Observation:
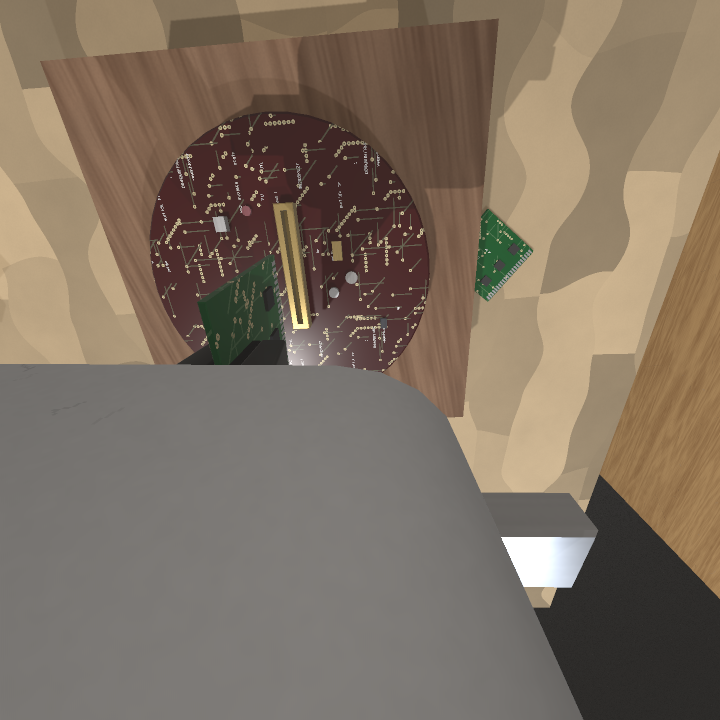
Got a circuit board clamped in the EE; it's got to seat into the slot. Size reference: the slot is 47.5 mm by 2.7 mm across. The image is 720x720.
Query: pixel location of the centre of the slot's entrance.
x=292, y=271
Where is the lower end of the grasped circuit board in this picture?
x=281, y=321
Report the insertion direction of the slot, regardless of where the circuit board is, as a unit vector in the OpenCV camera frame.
[0.01, -0.41, 0.91]
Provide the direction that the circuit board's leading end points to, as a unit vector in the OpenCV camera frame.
[0.02, -0.49, 0.87]
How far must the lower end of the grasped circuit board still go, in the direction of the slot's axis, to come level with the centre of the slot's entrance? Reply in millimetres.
Can't tell exactly from nearly end-on: roughly 23 to 38 mm. A side view would settle it.
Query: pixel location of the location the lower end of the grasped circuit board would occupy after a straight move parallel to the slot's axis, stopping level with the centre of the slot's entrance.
x=297, y=302
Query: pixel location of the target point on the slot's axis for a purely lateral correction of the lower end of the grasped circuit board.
x=274, y=282
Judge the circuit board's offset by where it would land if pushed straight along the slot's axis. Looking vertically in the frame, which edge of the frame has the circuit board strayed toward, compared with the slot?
The bottom edge
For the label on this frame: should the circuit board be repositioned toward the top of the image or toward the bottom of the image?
Top
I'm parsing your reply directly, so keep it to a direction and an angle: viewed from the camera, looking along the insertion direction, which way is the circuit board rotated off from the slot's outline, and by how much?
clockwise 4°
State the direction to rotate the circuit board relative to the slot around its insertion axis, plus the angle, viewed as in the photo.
counterclockwise, 4°
